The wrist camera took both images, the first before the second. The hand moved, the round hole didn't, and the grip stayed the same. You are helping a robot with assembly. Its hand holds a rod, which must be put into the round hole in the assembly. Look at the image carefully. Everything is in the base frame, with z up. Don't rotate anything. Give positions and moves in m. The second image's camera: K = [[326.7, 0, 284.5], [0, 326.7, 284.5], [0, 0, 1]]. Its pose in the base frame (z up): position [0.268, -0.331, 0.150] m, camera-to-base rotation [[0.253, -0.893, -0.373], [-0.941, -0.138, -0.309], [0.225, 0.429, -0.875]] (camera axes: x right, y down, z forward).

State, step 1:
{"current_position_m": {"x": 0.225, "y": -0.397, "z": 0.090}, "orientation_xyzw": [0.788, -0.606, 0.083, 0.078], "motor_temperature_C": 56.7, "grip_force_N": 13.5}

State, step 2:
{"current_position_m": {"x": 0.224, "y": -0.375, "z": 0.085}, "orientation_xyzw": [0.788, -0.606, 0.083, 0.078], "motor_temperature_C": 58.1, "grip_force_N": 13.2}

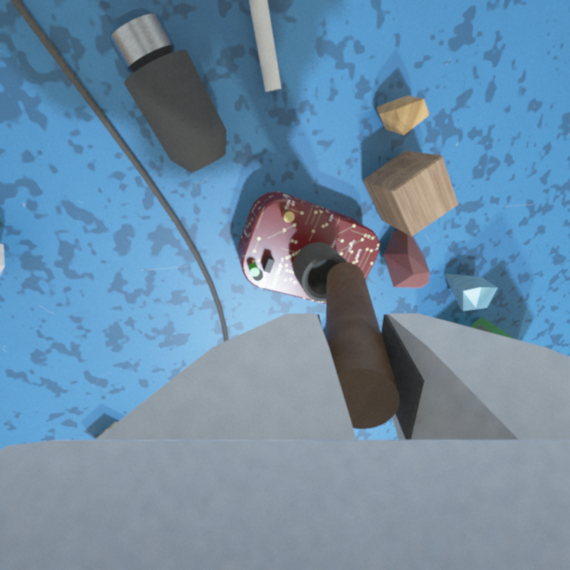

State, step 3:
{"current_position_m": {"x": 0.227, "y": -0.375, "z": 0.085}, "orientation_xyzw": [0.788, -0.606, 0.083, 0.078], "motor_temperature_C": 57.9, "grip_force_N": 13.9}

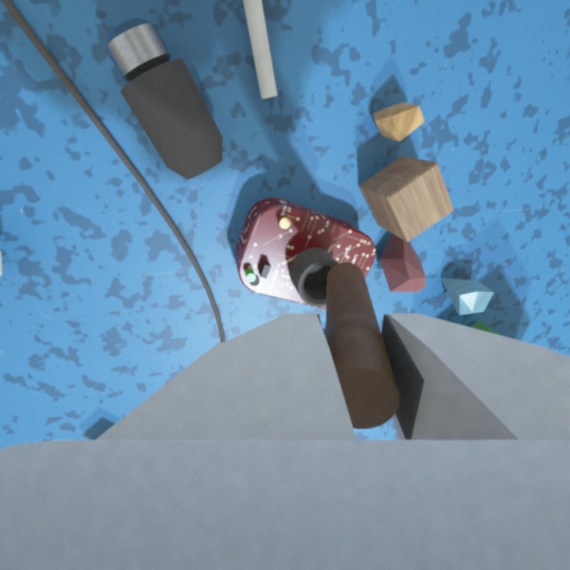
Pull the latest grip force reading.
13.9 N

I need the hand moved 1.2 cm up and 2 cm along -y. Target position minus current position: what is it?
{"x": 0.000, "y": -0.020, "z": 0.012}
